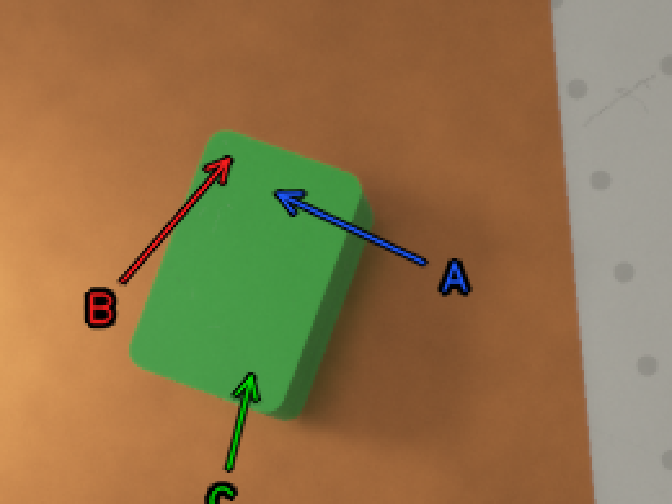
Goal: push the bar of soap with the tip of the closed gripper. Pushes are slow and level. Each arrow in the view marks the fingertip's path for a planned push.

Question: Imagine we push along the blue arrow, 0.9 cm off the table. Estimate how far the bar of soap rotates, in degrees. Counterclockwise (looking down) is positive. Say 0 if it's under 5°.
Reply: 34
